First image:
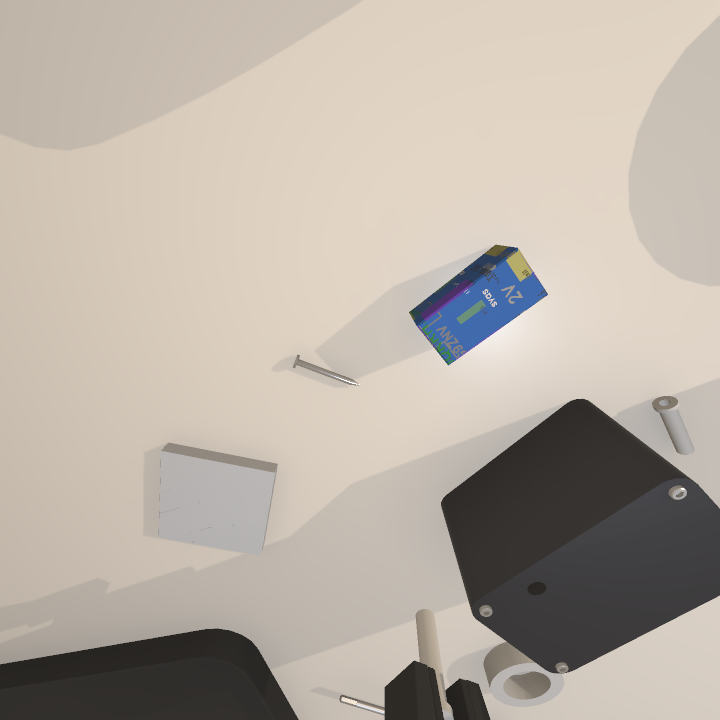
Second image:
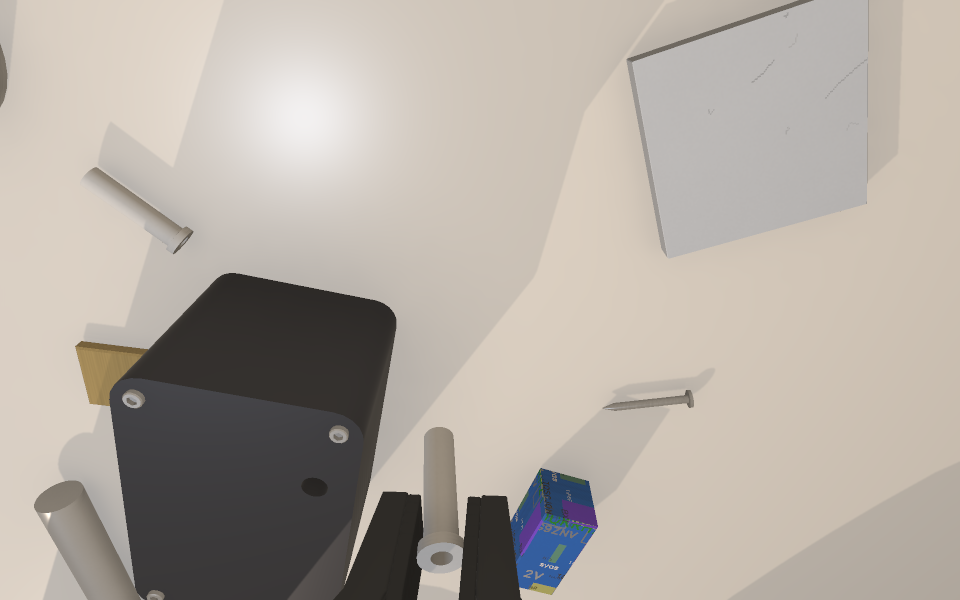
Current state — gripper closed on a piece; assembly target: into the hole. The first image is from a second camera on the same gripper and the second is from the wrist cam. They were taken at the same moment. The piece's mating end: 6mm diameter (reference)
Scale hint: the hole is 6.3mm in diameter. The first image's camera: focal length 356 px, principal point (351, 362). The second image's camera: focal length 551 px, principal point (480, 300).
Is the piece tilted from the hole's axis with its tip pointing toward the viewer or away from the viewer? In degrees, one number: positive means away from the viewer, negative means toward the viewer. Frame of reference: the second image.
-1
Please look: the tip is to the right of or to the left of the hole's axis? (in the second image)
Right
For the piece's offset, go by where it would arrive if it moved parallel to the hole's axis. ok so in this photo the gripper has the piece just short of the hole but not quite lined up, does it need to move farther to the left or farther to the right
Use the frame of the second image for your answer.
farther to the left
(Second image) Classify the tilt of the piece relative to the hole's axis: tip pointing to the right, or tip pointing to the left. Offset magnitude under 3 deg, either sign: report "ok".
Left
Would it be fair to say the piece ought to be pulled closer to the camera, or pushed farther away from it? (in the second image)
pushed
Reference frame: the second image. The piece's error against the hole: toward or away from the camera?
Toward
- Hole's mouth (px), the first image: (536, 588)
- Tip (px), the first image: (425, 616)
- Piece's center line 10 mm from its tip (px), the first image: (428, 649)
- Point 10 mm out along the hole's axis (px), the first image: (552, 619)
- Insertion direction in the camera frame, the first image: [0.02, -0.36, 0.93]
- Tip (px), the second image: (438, 437)
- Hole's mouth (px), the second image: (314, 487)
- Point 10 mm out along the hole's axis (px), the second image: (301, 522)
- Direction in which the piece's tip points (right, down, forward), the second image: [-0.08, -0.52, 0.85]
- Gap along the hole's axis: 7.2 mm
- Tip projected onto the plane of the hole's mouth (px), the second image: (441, 414)
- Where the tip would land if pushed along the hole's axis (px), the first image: (421, 594)
